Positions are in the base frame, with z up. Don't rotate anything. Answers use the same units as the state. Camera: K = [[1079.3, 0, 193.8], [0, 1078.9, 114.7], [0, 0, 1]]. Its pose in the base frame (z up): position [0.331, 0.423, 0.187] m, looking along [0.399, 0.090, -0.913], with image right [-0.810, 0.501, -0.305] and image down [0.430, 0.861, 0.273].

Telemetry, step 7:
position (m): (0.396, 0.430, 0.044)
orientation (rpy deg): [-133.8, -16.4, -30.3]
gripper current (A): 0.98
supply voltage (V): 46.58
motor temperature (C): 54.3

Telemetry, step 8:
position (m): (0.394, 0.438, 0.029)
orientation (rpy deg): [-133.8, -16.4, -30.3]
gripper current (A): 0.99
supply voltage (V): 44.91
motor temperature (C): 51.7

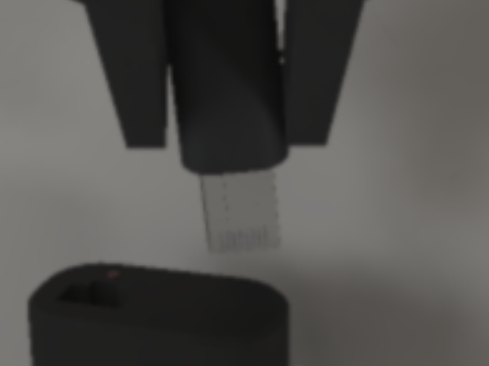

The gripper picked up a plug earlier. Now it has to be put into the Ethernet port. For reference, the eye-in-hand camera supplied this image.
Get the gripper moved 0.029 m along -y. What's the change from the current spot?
(0.000, -0.029, 0.000)
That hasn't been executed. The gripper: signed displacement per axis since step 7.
(-0.002, 0.008, -0.015)
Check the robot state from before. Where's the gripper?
(0.394, 0.438, 0.029)
